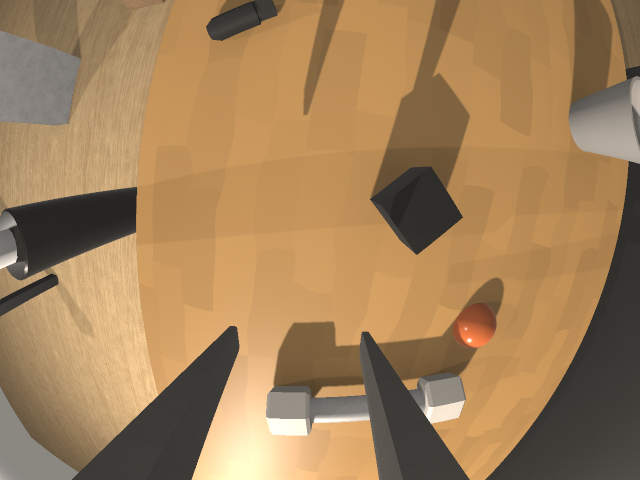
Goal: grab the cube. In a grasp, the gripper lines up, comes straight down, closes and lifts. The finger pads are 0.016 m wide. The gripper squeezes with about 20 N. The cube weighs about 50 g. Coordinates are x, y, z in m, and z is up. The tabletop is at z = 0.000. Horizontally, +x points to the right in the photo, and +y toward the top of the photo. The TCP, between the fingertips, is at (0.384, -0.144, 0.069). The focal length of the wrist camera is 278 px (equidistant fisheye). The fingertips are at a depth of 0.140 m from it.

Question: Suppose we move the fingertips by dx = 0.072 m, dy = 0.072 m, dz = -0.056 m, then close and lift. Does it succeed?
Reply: Yes

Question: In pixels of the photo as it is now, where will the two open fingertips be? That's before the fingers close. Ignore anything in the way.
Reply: (362, 194) and (453, 199)

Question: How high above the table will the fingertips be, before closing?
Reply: 0.013 m

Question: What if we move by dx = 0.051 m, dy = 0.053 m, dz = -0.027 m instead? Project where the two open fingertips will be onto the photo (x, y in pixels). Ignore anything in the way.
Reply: (331, 231) and (442, 235)

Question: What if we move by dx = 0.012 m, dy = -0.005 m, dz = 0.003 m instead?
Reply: (259, 349) and (382, 351)

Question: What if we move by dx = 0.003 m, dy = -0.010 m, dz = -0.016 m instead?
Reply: (252, 336) and (361, 340)

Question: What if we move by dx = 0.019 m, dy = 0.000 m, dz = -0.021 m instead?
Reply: (277, 319) and (386, 321)

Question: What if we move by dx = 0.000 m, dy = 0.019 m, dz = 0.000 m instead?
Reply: (233, 306) and (362, 311)

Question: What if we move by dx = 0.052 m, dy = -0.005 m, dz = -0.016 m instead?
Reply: (332, 331) and (437, 328)

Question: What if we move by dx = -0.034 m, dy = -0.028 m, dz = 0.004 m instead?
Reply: (190, 373) and (297, 385)
